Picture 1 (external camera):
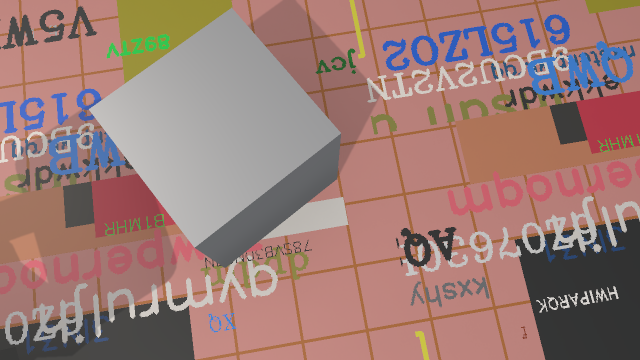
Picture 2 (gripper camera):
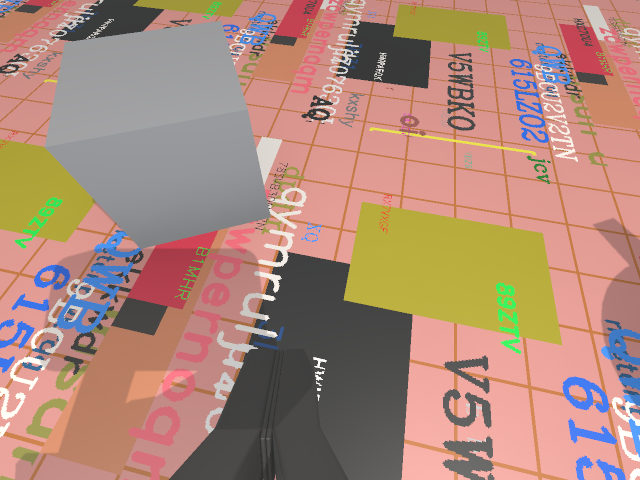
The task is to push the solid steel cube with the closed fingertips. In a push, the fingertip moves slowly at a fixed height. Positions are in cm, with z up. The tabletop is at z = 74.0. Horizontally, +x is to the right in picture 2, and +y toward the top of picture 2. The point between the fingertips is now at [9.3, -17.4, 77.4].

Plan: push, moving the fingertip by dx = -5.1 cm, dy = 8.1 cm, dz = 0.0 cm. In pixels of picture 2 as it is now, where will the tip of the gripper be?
[169, 158]

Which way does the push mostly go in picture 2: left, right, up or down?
up

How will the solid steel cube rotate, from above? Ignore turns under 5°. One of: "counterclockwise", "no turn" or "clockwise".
clockwise

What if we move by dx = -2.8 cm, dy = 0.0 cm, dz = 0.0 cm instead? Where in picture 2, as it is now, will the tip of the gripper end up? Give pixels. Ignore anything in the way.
[182, 369]

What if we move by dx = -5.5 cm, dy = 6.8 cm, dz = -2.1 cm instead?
[171, 215]

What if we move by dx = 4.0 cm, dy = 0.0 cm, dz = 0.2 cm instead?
[426, 369]
